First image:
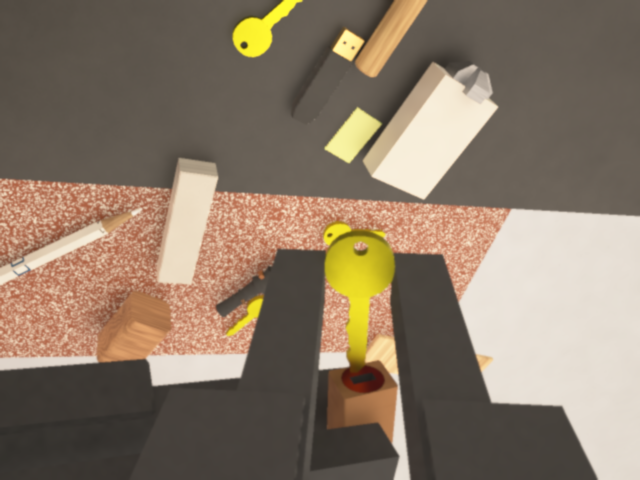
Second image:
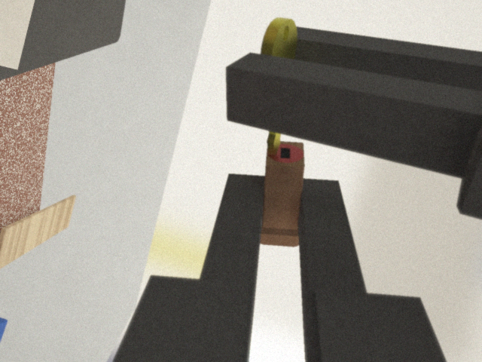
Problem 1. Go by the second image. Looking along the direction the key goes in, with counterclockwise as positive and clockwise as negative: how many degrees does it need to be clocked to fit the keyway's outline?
23°

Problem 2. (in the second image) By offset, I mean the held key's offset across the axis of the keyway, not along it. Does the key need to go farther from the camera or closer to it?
Farther from the camera, by 1.1 mm.

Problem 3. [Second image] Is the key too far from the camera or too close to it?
Too close to the camera, by 1.1 mm.

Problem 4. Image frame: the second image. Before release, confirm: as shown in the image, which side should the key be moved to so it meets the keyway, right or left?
Right

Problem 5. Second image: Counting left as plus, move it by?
-4.3 mm

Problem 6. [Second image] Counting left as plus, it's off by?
4.3 mm
